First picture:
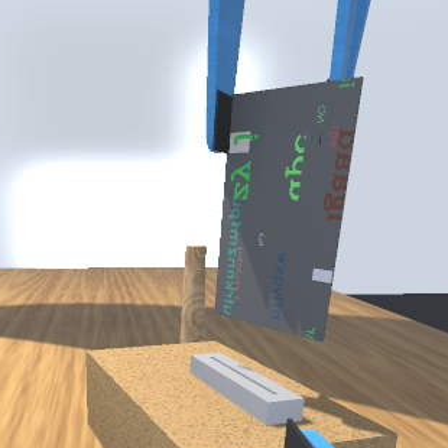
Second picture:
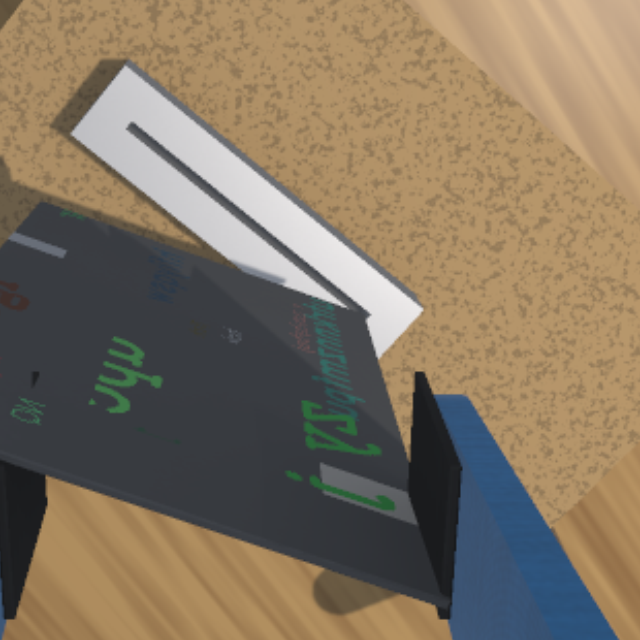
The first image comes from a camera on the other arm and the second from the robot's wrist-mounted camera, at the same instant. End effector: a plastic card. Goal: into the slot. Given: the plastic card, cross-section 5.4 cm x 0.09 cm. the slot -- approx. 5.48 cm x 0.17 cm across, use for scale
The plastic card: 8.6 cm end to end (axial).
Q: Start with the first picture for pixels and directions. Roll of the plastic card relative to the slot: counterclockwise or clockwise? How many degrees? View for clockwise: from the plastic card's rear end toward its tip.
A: Counterclockwise, 20 degrees
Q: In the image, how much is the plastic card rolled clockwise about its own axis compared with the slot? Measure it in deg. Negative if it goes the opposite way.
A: -20
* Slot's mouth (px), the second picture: (251, 224)
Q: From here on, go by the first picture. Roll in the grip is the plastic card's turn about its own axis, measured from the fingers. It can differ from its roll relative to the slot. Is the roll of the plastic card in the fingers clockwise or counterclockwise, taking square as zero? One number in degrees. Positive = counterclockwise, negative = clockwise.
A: -20
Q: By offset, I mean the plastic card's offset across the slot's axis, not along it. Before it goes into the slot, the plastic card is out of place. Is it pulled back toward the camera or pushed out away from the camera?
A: Pulled back
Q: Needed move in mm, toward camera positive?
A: -2.4 mm
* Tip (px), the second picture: (203, 260)
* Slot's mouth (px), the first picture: (240, 373)
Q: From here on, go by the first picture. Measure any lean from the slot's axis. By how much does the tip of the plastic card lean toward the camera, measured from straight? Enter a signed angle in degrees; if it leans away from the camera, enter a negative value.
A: -2°
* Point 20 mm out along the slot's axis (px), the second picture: (255, 255)
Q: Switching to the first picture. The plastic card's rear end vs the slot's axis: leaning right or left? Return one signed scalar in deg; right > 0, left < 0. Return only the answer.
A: 1
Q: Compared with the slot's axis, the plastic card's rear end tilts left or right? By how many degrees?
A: Right, 1 degree
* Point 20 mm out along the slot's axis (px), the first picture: (243, 327)
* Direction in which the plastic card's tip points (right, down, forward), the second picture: [0.02, -0.28, 0.96]
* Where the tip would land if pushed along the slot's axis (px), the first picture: (259, 376)
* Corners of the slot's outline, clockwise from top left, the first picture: (210, 357), (213, 357), (277, 393), (273, 394)
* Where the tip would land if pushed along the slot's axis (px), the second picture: (204, 226)
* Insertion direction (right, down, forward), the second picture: [-0.01, -0.30, 0.95]
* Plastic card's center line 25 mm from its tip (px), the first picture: (270, 263)
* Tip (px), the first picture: (263, 326)
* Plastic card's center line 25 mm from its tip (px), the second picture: (195, 306)
